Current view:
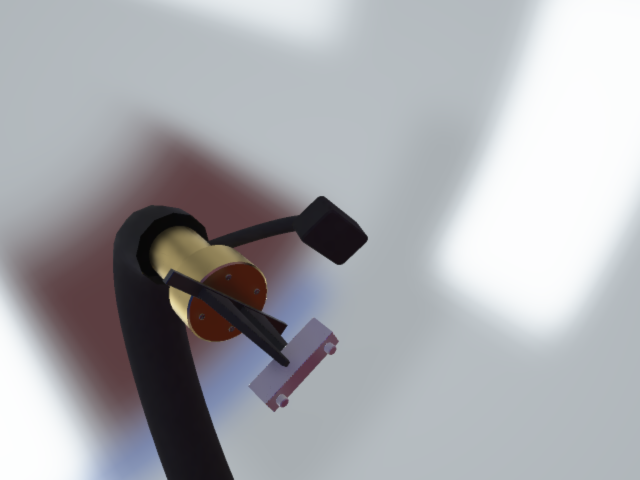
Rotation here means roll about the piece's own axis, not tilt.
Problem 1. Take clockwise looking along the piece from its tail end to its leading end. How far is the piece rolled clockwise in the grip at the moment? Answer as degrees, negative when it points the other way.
-17
